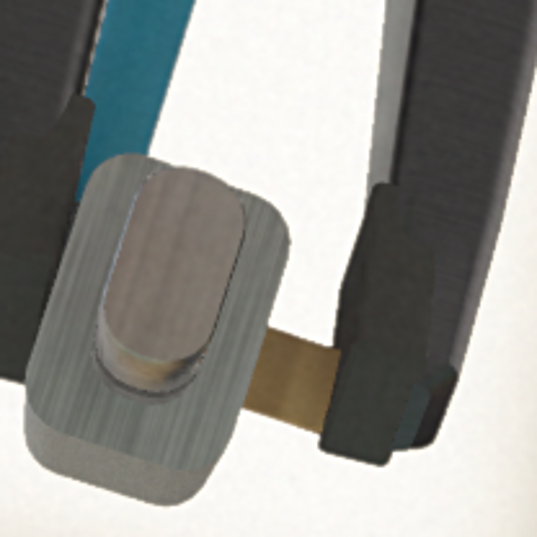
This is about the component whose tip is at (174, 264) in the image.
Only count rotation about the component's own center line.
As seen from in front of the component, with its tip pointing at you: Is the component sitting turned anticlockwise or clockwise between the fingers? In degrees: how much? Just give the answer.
Clockwise, 5 degrees

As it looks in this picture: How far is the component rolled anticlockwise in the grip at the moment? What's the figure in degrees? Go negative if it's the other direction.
-5

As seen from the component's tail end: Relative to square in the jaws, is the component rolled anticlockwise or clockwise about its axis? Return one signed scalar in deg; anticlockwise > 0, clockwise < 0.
5

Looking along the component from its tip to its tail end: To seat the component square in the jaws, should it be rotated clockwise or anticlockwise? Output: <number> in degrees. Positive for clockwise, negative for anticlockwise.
-5
